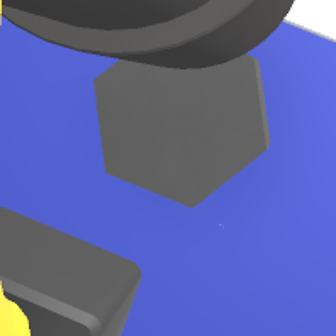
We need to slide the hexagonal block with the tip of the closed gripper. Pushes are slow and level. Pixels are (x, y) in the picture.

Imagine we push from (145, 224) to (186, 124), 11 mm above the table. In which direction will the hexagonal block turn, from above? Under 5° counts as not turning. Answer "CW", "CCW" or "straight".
straight
